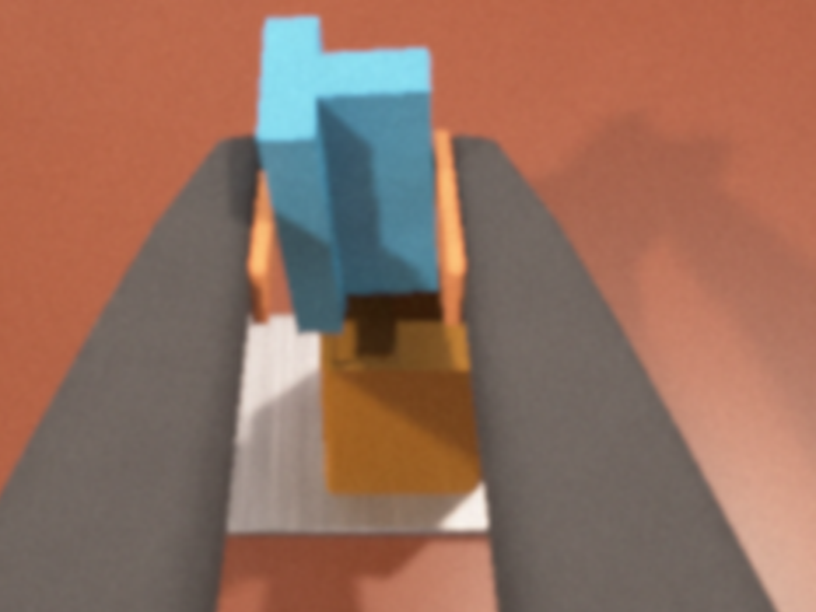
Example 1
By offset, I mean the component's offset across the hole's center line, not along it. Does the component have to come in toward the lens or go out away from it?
out
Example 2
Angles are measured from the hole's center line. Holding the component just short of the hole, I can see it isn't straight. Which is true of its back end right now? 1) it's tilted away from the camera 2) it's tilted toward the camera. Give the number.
1
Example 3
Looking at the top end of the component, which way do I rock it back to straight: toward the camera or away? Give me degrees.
Toward the camera, 2°
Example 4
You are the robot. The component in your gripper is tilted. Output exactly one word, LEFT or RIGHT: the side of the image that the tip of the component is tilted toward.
RIGHT
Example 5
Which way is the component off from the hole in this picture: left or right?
left
